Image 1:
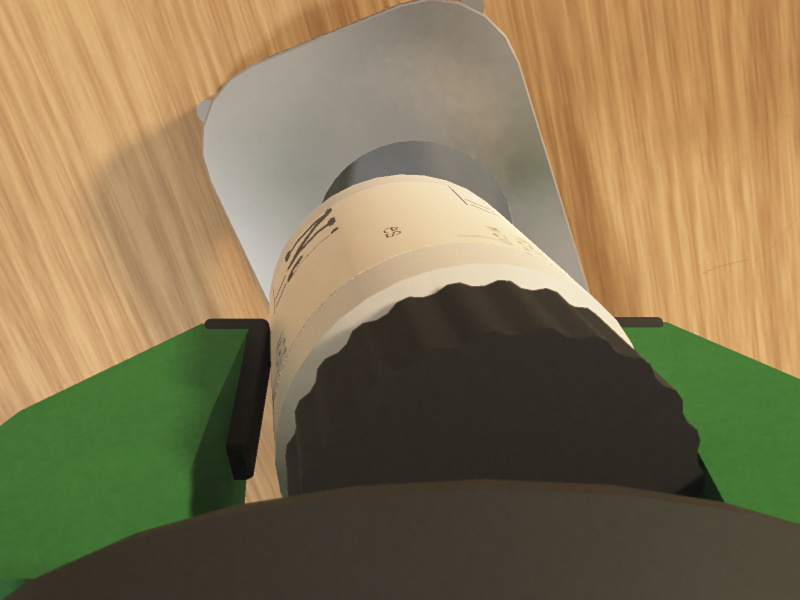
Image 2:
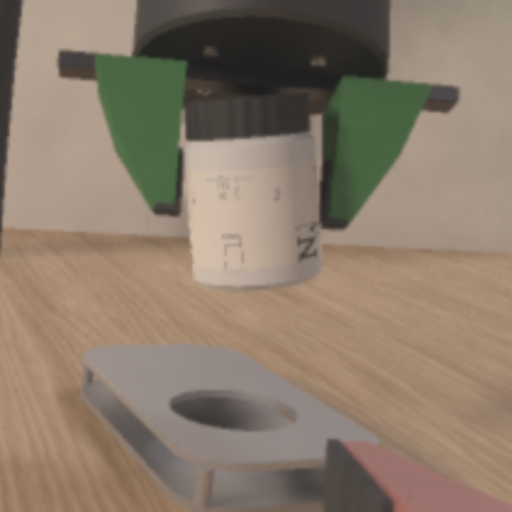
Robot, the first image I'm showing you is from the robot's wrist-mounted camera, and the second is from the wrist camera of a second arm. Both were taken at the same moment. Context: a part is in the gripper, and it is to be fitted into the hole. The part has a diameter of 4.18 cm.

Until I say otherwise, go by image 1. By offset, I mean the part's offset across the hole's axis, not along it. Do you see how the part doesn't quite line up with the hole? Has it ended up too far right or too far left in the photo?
It's ended up too far left.
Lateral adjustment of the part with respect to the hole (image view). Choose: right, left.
Right
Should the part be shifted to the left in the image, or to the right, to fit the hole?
It should be shifted to the right.
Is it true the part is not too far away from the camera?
Yes
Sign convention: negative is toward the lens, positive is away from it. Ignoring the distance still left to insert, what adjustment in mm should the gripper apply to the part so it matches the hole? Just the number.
4.6
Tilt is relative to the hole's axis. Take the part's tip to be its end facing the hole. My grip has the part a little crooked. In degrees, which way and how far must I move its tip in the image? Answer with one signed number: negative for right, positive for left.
-9.7°
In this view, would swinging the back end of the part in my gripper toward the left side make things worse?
No
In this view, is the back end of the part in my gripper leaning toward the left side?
No
